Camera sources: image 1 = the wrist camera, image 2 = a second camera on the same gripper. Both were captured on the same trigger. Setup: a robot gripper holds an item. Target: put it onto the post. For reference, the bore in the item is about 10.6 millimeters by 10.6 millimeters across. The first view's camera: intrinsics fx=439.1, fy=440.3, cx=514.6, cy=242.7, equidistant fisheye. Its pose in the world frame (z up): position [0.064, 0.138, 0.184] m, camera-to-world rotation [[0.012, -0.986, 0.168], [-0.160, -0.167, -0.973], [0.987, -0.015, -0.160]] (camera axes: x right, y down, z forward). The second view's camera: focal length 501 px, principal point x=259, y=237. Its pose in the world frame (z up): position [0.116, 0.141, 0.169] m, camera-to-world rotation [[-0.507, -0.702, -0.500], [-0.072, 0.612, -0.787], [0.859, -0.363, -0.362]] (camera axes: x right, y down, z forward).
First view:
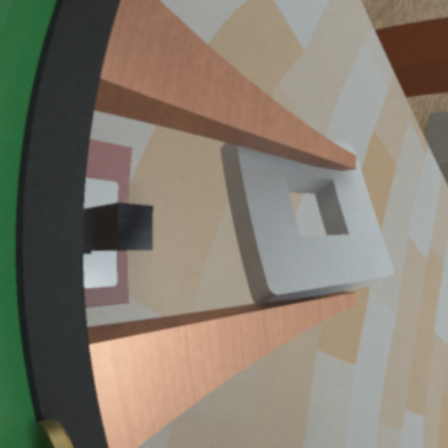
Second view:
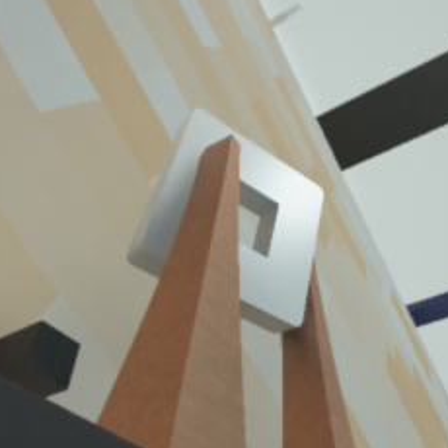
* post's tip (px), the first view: x=135, y=227
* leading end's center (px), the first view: x=299, y=220
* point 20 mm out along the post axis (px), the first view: x=192, y=222
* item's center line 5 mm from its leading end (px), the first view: x=315, y=207
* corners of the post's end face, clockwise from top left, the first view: x=118, y=202, x=153, y=205, x=152, y=250, x=117, y=250
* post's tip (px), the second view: x=55, y=354
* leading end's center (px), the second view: x=227, y=227
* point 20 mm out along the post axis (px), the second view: x=145, y=319
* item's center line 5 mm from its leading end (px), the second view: x=244, y=215
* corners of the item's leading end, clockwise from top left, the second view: x=179, y=123, x=303, y=202, x=278, y=337, x=122, y=262
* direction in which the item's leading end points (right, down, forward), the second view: [-0.57, 0.35, 0.74]
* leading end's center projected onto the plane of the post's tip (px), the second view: x=71, y=297
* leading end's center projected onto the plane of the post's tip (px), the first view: x=179, y=227

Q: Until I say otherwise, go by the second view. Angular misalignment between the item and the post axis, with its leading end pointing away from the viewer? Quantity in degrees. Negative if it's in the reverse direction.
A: 27

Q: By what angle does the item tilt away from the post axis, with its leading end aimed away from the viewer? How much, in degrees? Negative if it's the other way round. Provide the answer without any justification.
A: 27

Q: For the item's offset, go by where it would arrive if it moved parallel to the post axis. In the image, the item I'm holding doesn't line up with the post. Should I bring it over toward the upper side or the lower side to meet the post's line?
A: lower

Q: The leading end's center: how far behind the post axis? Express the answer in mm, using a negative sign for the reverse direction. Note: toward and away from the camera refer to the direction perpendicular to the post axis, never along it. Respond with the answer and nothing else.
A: 8.7

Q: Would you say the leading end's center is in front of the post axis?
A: no
